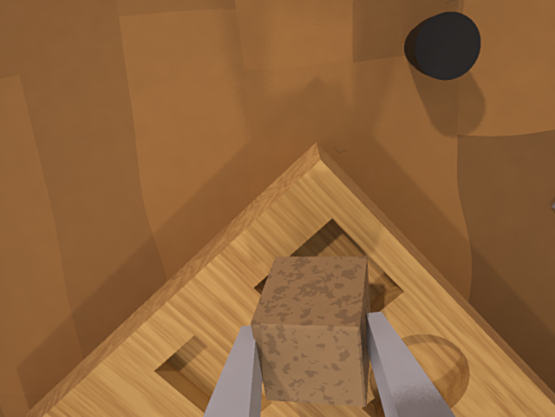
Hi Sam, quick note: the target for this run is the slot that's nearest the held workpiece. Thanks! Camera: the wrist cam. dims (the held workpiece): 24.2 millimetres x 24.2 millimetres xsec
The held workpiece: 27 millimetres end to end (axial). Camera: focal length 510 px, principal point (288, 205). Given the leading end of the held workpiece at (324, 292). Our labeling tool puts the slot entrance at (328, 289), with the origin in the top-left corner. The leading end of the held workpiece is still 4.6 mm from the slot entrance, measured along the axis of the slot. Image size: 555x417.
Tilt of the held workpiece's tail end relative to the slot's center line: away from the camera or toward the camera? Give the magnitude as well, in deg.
Away, 10 degrees
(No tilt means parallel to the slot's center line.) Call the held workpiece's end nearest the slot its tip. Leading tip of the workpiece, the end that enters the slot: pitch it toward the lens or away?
Away
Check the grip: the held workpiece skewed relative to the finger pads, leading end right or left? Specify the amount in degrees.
Right, 13 degrees
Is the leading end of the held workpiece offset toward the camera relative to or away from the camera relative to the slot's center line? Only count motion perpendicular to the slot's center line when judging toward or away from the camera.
Toward
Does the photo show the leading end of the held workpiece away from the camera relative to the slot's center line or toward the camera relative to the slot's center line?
Toward
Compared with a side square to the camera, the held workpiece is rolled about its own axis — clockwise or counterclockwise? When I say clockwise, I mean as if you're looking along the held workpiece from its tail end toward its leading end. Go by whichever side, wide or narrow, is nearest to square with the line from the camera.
Counterclockwise
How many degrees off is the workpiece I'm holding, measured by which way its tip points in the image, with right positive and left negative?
12°
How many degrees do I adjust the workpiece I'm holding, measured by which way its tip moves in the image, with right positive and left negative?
-12°
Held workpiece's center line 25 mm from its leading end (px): (311, 360)
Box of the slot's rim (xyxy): [253, 218, 404, 355]
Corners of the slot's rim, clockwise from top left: (253, 288), (332, 218), (404, 291), (325, 355)
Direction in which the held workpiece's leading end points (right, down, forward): [0.19, -0.48, 0.86]
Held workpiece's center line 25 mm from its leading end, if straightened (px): (331, 343)
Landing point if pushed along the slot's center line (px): (323, 284)
